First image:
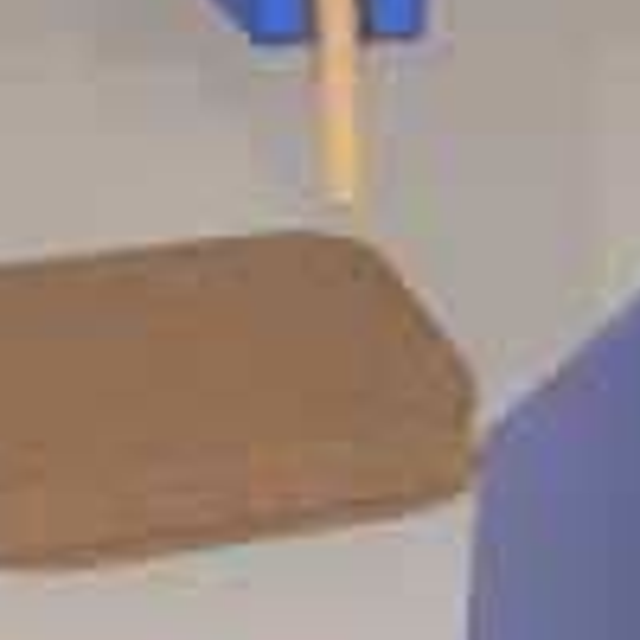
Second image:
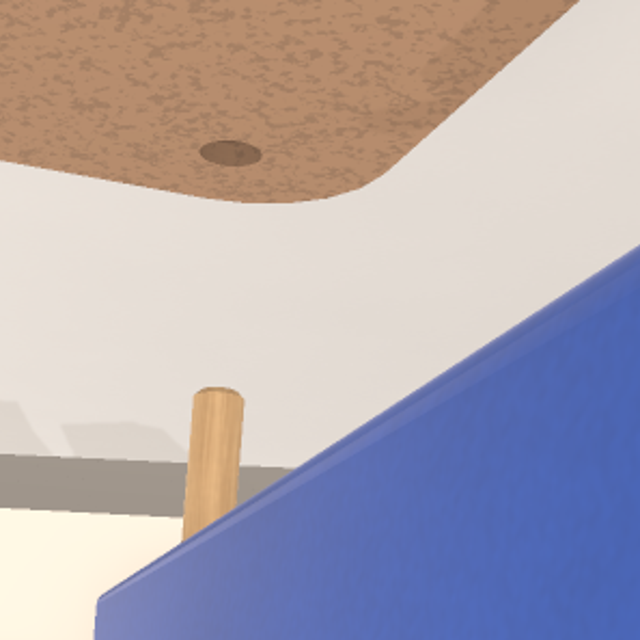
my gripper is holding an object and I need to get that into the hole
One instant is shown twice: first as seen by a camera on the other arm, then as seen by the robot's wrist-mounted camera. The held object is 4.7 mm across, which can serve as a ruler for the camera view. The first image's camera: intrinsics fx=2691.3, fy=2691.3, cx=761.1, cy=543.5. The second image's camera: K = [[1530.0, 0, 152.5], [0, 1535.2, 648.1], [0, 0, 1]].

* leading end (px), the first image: x=345, y=203
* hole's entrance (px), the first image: x=356, y=393
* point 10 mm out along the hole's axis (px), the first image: x=352, y=315
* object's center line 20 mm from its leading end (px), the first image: x=336, y=34
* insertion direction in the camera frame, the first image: [-0.02, 0.88, 0.47]
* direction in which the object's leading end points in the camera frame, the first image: [-0.02, 0.88, 0.47]
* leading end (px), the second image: x=219, y=391
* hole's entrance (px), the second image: x=230, y=153
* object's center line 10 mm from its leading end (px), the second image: x=210, y=499
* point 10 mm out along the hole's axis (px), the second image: x=222, y=256
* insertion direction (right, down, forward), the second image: [0.08, -0.99, 0.08]
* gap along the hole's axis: 23.3 mm
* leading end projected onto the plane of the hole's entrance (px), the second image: x=239, y=147
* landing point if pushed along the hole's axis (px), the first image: x=354, y=386
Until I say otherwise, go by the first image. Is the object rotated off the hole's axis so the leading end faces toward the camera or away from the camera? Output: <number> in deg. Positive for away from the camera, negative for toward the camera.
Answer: 0
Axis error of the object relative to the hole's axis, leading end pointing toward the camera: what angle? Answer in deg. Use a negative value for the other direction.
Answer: 0
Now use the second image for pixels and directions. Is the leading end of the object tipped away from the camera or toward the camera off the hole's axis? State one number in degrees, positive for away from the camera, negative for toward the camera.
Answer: 0
